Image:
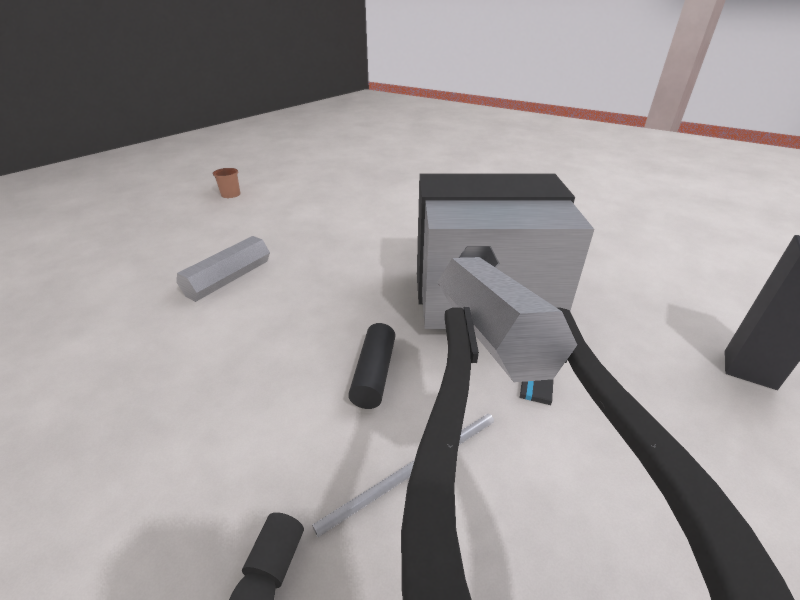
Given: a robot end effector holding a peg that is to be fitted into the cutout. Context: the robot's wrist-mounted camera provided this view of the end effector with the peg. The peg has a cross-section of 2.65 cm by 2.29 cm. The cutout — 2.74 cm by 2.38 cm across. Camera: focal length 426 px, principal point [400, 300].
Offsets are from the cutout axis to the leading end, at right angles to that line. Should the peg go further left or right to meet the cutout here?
right
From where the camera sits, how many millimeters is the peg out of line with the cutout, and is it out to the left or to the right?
8.6 mm, to the left
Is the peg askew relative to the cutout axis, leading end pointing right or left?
left
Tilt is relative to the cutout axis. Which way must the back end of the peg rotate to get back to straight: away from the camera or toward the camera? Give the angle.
Away from the camera, 14°
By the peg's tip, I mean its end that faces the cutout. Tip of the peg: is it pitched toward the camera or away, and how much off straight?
Away, 14°
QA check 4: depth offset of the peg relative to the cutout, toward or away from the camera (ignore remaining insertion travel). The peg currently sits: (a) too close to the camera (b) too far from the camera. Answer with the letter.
a
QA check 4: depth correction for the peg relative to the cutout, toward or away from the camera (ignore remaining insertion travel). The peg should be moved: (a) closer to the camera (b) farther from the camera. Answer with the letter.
b
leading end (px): [464, 281]
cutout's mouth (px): [476, 263]
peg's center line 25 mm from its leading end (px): [482, 297]
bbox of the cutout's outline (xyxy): [456, 247, 497, 279]
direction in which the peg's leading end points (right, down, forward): [-0.15, -0.31, 0.94]
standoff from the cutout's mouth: 61.6 mm
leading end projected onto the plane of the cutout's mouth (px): [451, 224]
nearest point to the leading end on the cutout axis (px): [494, 325]
